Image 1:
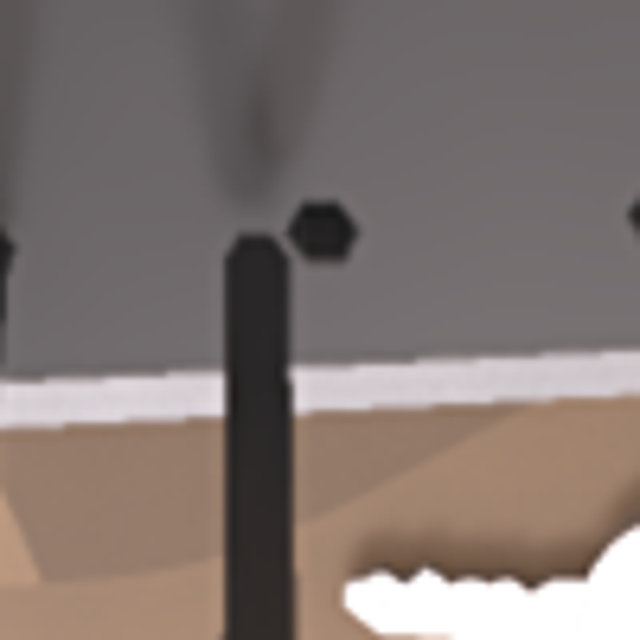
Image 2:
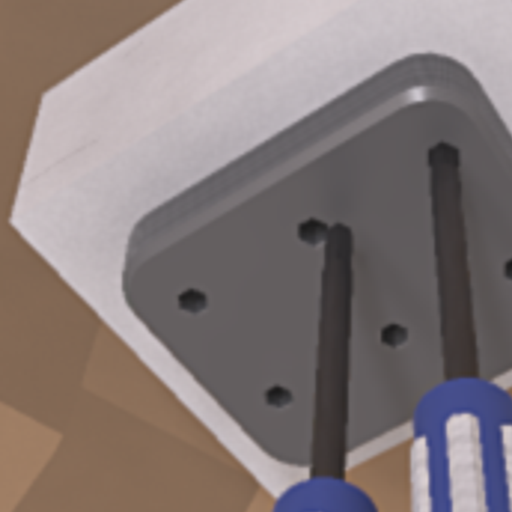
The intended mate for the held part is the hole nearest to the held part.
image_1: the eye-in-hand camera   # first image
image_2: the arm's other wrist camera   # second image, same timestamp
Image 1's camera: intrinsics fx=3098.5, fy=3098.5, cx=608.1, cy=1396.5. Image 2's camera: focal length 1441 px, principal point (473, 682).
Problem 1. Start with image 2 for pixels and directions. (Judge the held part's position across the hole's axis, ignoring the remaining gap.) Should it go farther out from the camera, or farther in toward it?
Farther out from the camera, 2 mm.

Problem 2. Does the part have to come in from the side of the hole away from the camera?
No

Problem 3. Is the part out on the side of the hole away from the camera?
No

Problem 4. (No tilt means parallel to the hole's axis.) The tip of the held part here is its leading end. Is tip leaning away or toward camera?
away

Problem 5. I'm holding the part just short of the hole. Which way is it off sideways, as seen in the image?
Right.

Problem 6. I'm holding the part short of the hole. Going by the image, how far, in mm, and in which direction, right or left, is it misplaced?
4 mm, right
